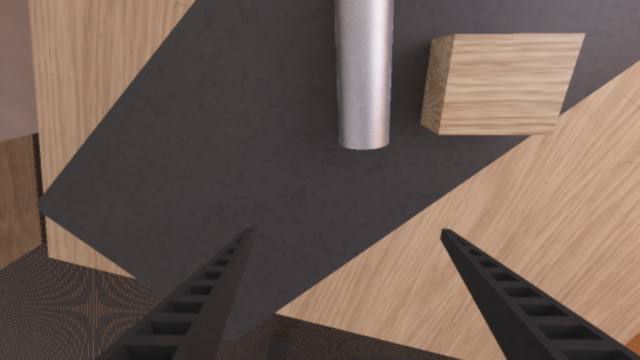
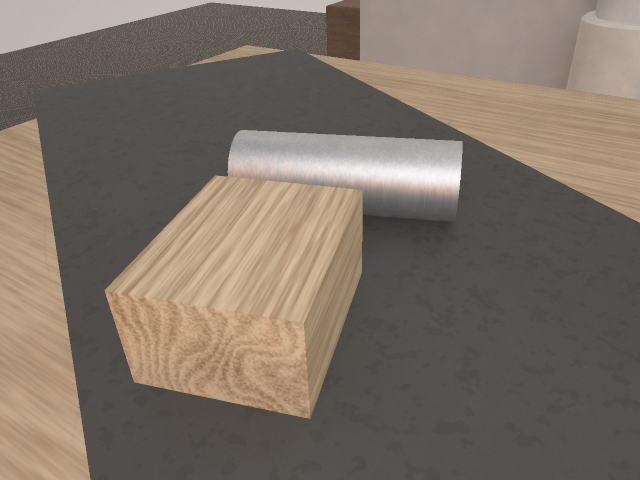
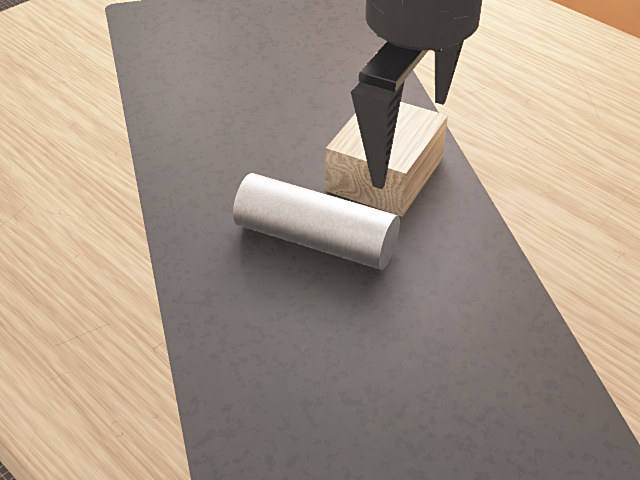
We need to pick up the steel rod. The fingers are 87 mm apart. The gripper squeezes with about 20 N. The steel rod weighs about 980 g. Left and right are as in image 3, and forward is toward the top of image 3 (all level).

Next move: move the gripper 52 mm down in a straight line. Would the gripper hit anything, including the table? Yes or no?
No
